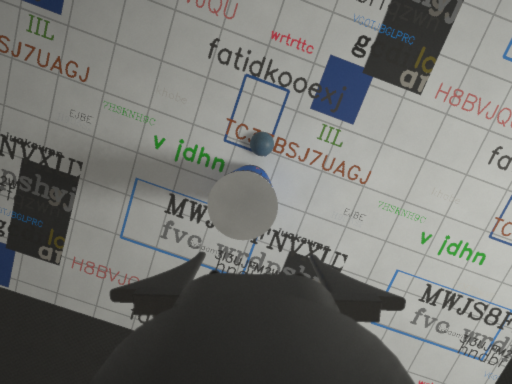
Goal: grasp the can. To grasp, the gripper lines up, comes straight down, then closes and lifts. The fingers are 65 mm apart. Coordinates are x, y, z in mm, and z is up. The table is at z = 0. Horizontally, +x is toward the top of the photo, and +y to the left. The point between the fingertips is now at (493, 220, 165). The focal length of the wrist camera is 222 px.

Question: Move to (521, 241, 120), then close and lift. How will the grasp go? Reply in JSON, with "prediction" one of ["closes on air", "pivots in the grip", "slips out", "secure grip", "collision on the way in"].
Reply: {"prediction": "collision on the way in"}
